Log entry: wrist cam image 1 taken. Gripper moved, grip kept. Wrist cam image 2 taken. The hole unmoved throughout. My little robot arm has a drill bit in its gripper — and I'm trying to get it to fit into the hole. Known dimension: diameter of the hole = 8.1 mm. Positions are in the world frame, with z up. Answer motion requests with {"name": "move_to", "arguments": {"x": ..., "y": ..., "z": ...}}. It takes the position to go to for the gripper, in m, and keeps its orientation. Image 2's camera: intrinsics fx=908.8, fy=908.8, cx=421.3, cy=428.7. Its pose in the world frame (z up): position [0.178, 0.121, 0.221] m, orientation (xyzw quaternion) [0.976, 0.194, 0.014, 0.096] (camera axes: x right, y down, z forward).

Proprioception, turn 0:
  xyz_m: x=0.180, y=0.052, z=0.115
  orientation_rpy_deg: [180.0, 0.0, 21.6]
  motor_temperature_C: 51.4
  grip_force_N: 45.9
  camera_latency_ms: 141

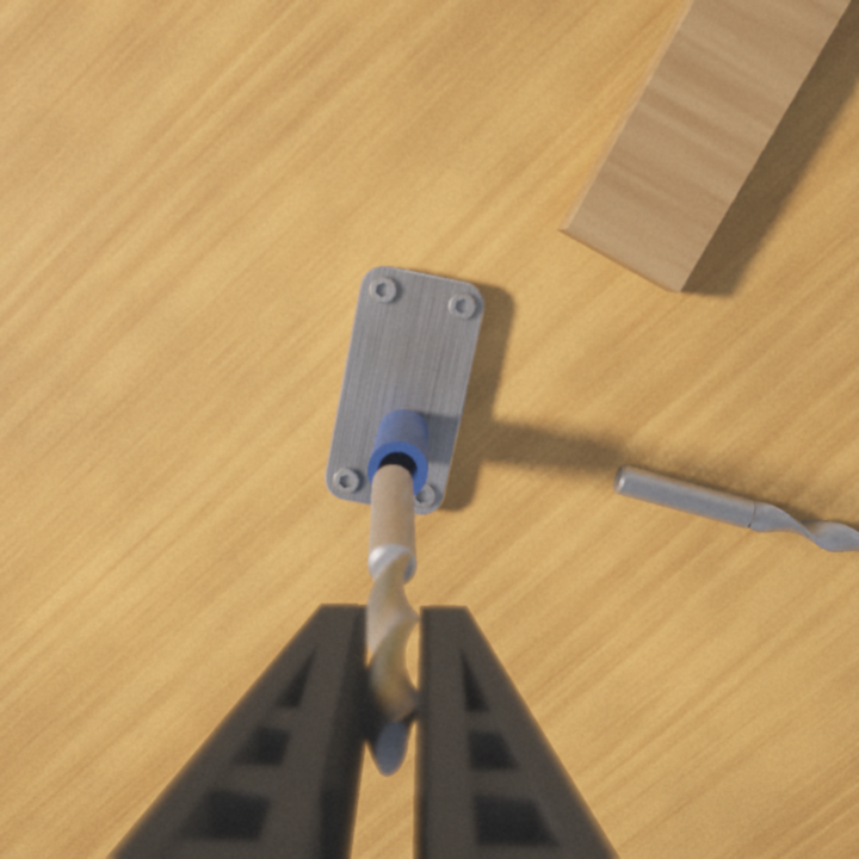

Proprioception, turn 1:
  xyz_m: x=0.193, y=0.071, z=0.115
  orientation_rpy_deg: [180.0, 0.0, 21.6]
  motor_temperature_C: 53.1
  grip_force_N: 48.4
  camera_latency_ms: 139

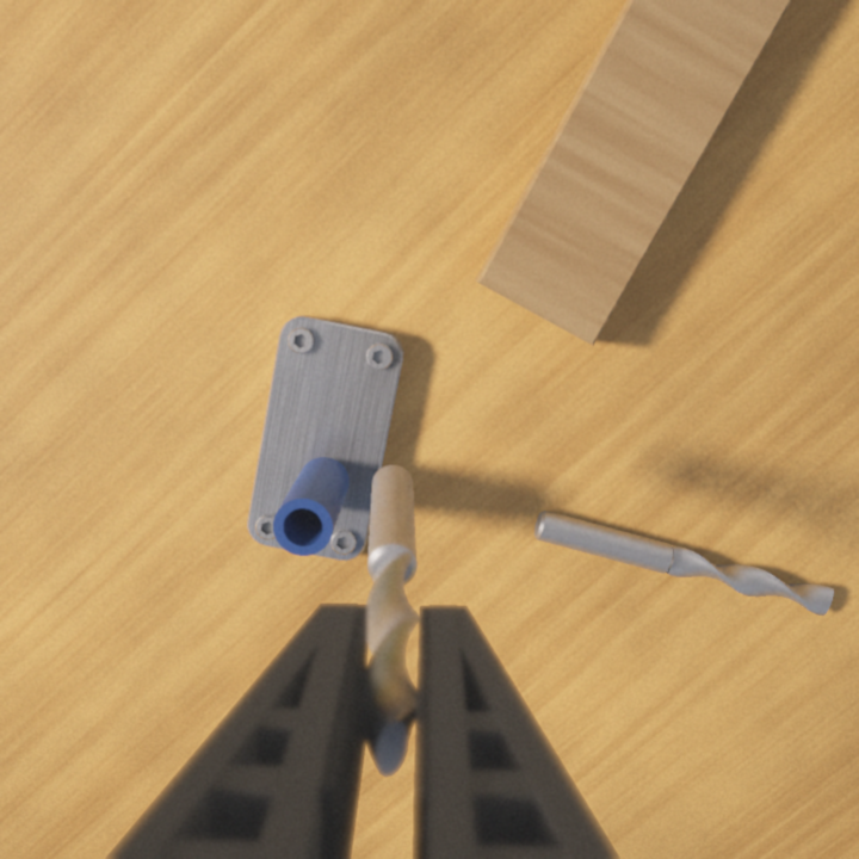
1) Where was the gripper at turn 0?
x=0.180, y=0.052, z=0.115
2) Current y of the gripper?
0.071
